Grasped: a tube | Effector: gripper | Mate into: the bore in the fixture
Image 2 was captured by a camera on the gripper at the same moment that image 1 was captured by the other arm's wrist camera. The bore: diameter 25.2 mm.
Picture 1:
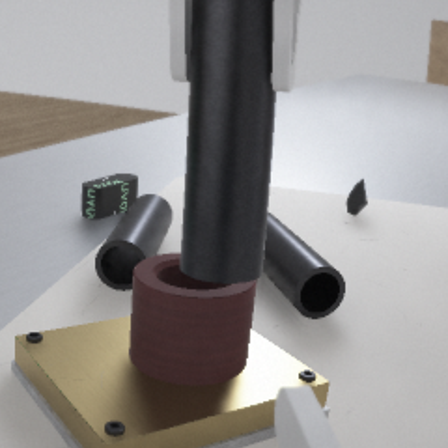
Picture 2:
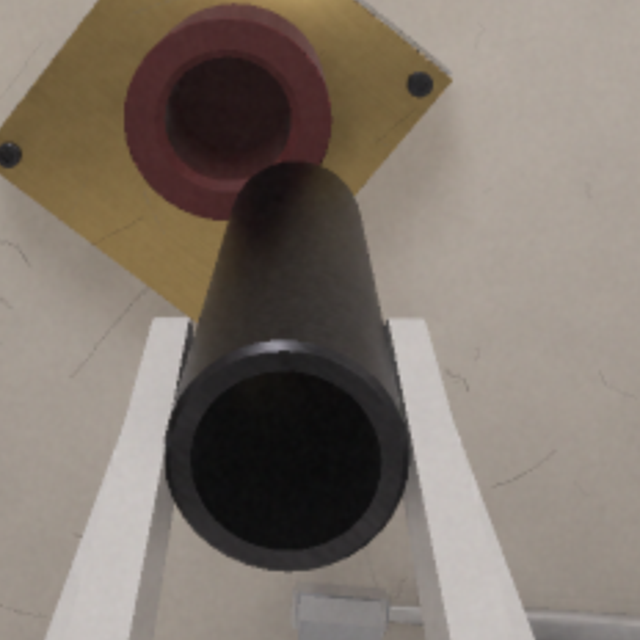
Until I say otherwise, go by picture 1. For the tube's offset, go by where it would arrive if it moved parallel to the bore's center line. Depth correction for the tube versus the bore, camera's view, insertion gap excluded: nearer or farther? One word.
farther
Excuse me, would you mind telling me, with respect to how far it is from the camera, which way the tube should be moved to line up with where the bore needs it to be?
Farther from the camera
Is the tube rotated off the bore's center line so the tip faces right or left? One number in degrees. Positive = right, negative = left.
0
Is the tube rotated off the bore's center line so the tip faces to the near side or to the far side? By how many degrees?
3° to the near side
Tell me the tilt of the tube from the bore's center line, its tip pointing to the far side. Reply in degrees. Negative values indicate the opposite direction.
-3
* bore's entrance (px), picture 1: [195, 273]
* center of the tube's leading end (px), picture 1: [221, 269]
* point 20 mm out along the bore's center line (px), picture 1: [199, 215]
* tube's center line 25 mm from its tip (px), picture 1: [227, 187]
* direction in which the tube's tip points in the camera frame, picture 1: [-0.02, 0.97, 0.24]
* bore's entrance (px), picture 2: [227, 121]
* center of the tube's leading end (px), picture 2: [295, 225]
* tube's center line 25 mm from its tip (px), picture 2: [293, 268]
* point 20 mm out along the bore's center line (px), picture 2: [220, 145]
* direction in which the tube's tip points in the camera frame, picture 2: [0.04, -0.13, 0.99]
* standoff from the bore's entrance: 9.9 mm
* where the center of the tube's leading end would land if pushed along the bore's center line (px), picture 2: [295, 209]
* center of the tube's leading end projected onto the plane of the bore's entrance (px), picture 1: [218, 299]
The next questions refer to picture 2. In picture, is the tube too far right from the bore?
Yes
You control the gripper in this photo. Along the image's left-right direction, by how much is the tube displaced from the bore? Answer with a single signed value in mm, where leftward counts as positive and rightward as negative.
-15.2 mm
